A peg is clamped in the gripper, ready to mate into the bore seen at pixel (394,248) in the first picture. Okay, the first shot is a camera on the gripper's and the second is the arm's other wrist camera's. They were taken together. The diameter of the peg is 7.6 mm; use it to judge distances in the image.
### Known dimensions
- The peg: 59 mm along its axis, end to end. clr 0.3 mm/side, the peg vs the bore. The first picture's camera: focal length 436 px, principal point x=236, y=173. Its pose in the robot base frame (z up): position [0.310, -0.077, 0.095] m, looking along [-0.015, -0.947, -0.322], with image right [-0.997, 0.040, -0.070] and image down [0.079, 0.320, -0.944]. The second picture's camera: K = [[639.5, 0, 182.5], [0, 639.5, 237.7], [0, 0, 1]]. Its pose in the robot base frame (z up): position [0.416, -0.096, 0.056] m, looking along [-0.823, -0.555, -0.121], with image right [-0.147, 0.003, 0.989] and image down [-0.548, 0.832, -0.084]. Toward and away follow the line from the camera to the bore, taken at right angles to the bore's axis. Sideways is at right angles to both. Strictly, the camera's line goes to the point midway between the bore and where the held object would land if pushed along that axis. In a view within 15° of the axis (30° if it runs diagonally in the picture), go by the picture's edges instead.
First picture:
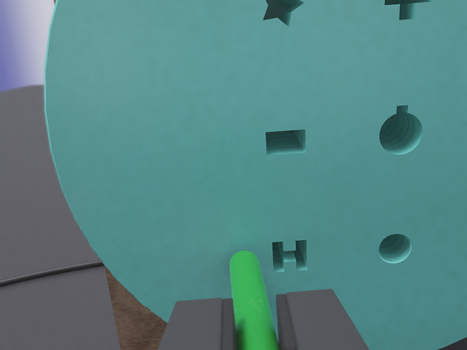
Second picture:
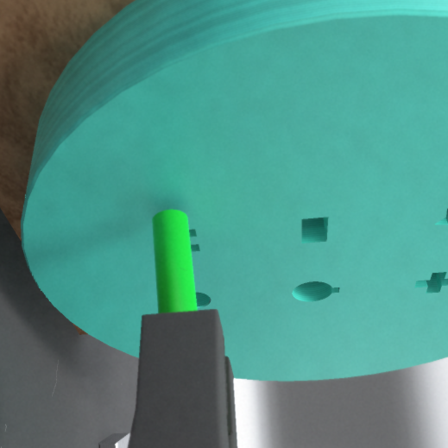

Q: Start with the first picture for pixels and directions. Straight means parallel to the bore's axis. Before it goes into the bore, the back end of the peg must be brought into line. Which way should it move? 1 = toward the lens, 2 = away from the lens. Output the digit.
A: 2
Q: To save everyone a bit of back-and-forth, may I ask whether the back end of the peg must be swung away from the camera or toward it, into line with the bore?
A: Away
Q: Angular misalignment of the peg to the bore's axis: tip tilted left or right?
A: left
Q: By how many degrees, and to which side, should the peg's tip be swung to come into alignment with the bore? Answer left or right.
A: 4 degrees, right
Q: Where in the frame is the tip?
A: x=244, y=264
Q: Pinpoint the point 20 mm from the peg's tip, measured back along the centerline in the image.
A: x=251, y=307
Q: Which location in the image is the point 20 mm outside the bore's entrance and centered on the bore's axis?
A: x=428, y=293
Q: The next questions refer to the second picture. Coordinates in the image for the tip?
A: x=169, y=220
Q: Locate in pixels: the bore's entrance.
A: x=194, y=300
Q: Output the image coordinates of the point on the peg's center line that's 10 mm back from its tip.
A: x=173, y=260
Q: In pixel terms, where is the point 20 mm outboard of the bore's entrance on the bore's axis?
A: x=195, y=372
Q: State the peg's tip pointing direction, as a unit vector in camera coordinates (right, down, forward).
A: [-0.08, -0.83, 0.54]
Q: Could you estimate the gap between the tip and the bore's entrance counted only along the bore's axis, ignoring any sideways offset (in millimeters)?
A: 3
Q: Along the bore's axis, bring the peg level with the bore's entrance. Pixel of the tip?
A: x=170, y=210
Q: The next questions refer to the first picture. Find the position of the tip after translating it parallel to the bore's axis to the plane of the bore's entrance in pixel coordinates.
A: x=243, y=259
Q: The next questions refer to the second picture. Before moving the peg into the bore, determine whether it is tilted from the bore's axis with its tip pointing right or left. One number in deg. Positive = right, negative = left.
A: -5
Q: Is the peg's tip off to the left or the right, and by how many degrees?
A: The left, 5°
